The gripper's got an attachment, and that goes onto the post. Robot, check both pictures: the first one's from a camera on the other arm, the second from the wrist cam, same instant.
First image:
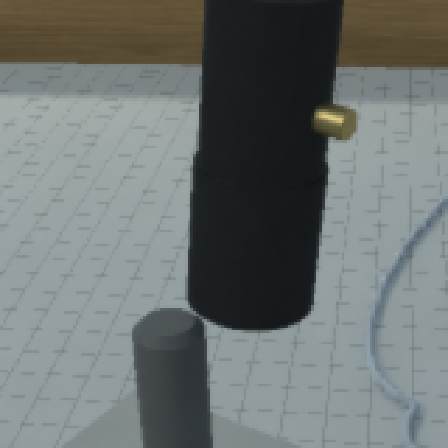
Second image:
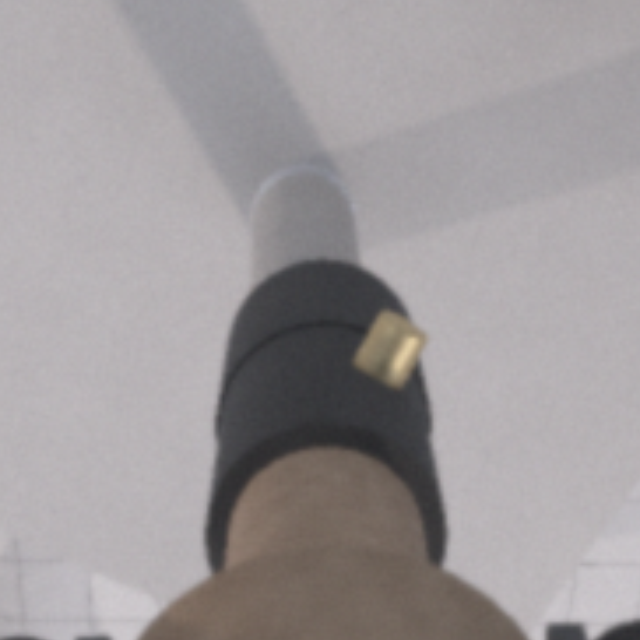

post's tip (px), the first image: [168, 321]
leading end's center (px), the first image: [249, 299]
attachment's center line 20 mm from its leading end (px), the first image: [261, 155]
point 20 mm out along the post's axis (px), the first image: [157, 182]
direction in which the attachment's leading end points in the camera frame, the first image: [-0.07, 0.89, 0.46]
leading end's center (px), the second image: [321, 356]
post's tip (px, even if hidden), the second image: [318, 453]
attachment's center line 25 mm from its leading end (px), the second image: [323, 457]
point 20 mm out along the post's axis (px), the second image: [325, 560]
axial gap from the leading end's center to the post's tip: 3.8 mm
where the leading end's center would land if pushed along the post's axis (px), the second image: [320, 339]
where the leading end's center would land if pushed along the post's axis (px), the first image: [250, 324]

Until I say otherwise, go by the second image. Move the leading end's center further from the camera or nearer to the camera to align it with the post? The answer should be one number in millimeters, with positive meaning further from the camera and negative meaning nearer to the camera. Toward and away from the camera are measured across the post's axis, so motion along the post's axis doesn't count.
10.9

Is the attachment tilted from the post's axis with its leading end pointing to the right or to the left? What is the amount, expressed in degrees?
right, 1.0 degrees

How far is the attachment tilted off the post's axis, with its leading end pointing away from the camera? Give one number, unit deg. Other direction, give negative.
5.8
